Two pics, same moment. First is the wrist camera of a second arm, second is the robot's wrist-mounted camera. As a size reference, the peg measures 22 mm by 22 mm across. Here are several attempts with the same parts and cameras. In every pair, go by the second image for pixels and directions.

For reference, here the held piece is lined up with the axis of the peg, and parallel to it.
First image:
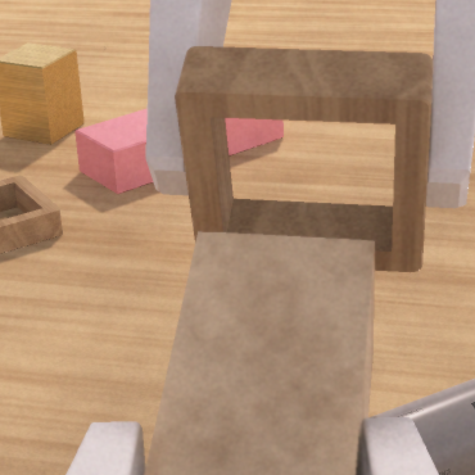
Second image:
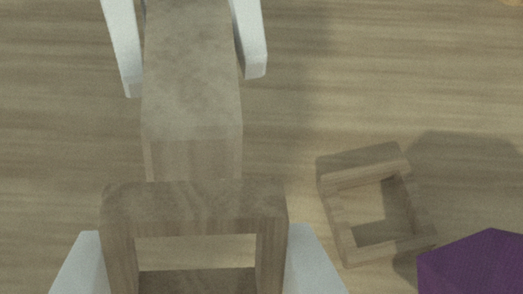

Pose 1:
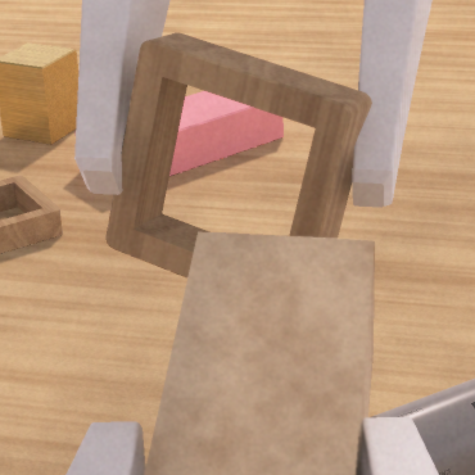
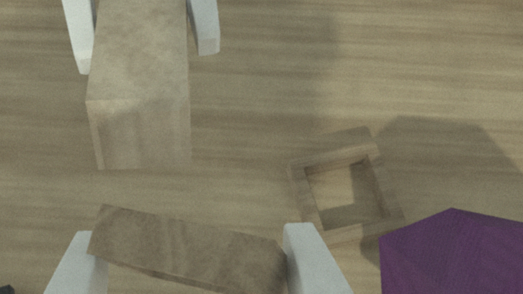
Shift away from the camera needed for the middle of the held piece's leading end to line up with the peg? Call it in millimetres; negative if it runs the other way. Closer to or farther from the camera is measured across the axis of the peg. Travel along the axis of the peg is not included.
-3.7

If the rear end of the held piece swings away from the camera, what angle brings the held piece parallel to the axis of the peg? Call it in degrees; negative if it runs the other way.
-30.1

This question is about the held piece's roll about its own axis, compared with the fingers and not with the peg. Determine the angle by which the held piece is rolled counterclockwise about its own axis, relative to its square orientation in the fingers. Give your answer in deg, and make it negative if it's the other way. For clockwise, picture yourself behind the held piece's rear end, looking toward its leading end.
12.6

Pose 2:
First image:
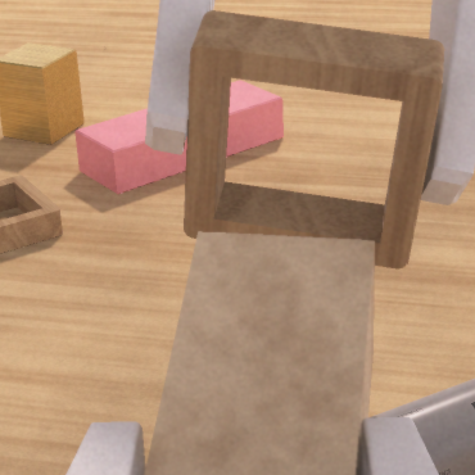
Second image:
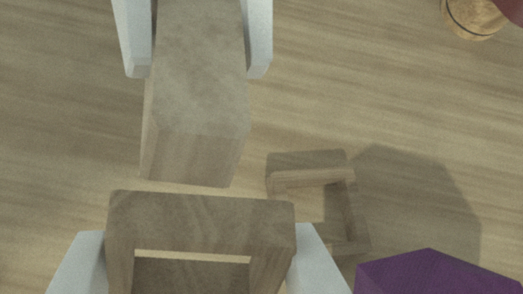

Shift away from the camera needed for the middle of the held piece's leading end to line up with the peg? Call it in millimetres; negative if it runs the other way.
1.8

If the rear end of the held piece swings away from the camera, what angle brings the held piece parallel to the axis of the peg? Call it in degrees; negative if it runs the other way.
-7.6

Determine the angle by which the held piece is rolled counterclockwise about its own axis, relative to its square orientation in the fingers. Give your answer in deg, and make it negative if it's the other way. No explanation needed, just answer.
-5.8

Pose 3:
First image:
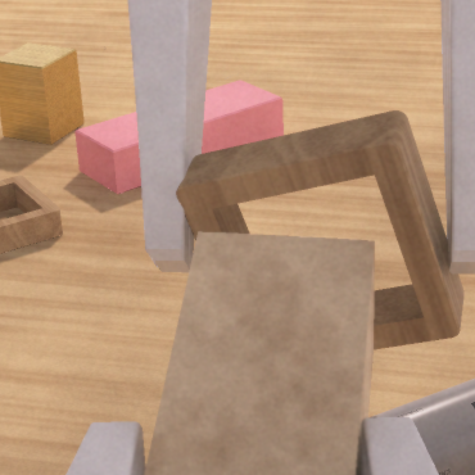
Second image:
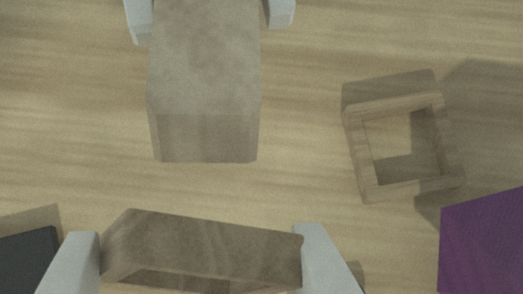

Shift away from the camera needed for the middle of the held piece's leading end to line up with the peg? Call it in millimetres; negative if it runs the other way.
-12.7

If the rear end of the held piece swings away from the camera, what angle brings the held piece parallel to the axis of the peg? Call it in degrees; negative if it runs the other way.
-13.6

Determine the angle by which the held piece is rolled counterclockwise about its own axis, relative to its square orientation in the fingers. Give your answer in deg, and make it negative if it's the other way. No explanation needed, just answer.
-17.3
